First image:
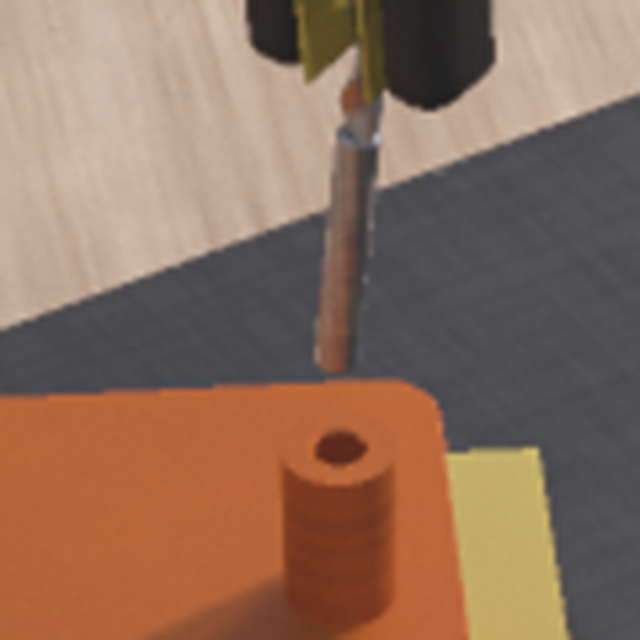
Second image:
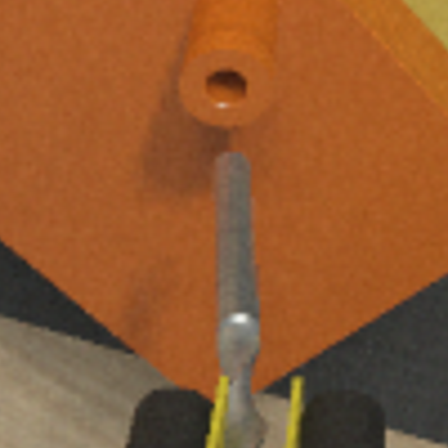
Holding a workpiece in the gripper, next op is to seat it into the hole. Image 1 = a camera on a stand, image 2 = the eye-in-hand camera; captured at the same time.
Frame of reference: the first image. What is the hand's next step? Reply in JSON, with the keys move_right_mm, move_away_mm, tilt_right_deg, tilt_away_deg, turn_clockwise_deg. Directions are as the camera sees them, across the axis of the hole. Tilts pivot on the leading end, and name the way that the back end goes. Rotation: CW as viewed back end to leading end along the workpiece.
{"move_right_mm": 0.0, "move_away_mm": 2.7, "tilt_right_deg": -5, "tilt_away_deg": 3, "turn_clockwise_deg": 0}
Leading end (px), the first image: [336, 362]
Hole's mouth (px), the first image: [338, 447]
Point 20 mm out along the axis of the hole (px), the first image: [335, 288]
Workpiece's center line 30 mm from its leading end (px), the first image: [360, 118]
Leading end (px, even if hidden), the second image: [231, 164]
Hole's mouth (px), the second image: [226, 88]
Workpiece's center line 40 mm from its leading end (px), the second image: [242, 422]
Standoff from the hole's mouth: 12.9 mm
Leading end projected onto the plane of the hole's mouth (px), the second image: [238, 102]
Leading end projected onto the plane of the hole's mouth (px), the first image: [338, 464]
